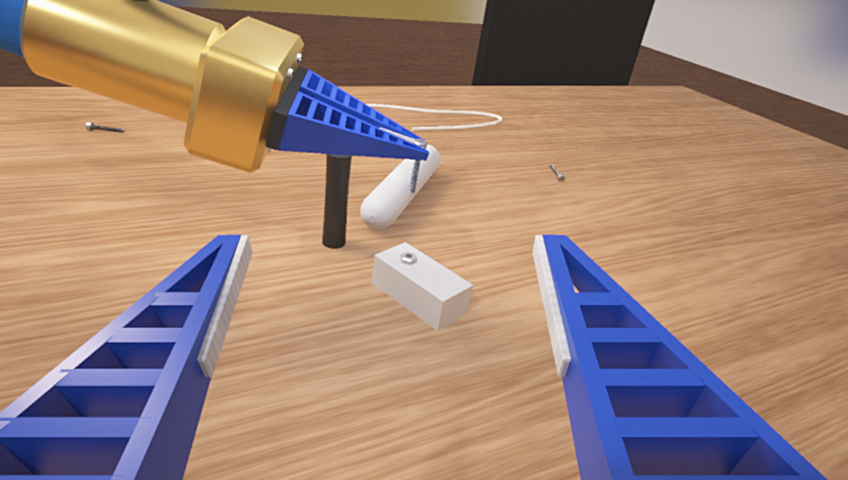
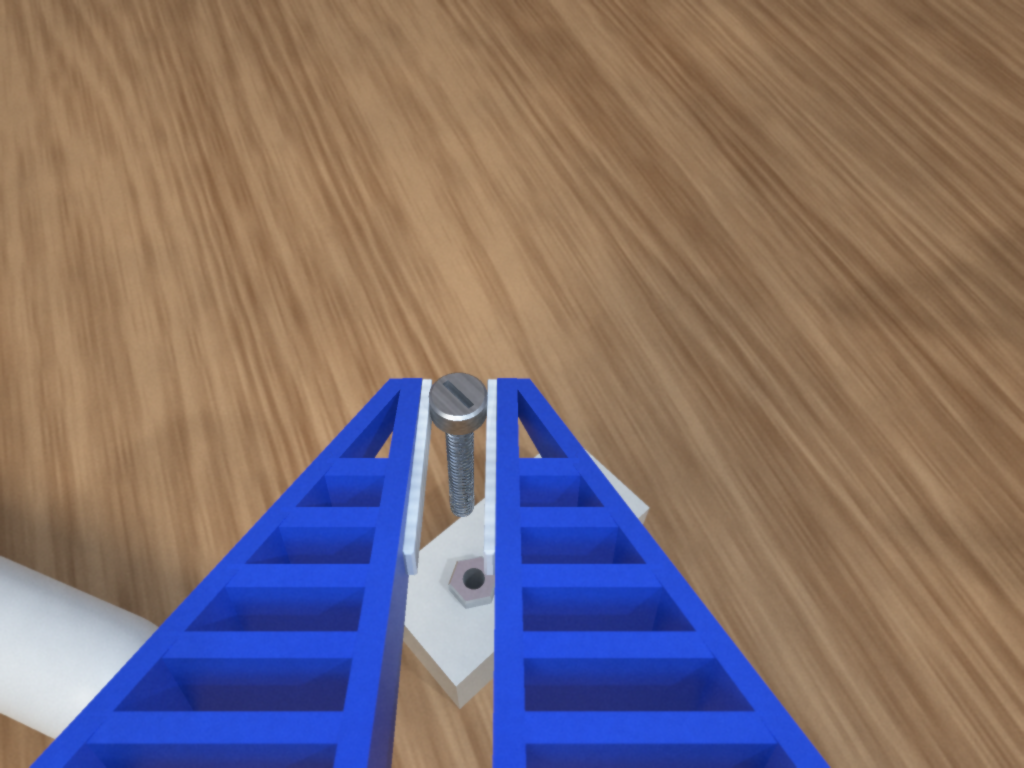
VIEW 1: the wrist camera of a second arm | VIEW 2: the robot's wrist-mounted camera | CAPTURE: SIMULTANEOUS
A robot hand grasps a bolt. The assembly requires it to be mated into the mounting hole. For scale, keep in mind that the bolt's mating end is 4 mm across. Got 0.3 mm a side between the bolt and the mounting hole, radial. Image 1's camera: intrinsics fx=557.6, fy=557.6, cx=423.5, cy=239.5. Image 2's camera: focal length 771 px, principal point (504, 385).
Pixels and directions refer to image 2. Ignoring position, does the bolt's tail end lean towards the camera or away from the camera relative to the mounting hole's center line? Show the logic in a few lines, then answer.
Tip at (462, 506)
30 mm back along its center line: (458, 400)
If it were straight, that would be at (454, 407)
The difference has a component of 6.7 px away from the camera
At about 6.5 px/mm, that's 6.7 / 6.5 = 1.0 mm
Its tail end leans asin(1.0 / 30) = 2° that way, so its tip points towards the camera
Answer: away

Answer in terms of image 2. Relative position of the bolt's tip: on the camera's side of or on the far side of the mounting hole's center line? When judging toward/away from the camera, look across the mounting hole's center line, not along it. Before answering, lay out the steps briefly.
Image 2: tip at (462, 506), mounting hole at (473, 578)
Image 1: tip at (411, 192), mounting hole at (408, 255)
Let g be the gap along the axis, d the offset away from image 2's camera, and s the offset to the right in image 2
s ≈ -1.3 mm
In image 2 it looks 11.4 mm out along the axis: 0.34 g + 0.94 d + 0.01 s = 11.4
In image 1 it looks 36.6 mm out along the axis: 0.85 g + 0.11 d - 0.52 s = 36.6
Solving: g = 42.7 mm, d = -3.3 mm
Answer: camera's side

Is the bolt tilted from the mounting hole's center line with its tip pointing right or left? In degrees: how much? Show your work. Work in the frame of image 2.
Tip at (462, 506)
30 mm back along its center line: (458, 400)
If it were straight, that would be at (454, 407)
The difference has a component of 4.1 px right
At about 7.74 px/mm, that's 4.1 / 7.74 = 0.5 mm
Its tail end leans asin(0.5 / 30) = 1° that way, so its tip points left
Answer: left, 1°

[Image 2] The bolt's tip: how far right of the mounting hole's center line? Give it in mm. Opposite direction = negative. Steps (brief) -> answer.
Tip at (462, 506), mounting hole at (473, 578)
Gap along the axis ≈ 42.9 mm
Pushed straight in, it lands at (468, 595)
Its miss has a component of 6.0 px left
Scale that way ≈ 4.8 px/mm
Offset = 6.0 / 4.8 = 1.2 mm
Answer: -1.2

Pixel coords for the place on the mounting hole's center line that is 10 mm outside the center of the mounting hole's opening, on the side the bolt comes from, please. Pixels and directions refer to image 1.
(410, 241)

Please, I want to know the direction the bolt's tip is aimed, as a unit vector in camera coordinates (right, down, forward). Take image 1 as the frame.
[-0.17, 0.84, 0.51]

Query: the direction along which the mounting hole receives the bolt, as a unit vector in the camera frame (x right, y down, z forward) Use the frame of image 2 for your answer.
[-0.01, 0.56, 0.83]

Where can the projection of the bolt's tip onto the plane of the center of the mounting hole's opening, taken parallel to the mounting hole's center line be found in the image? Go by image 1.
(403, 254)
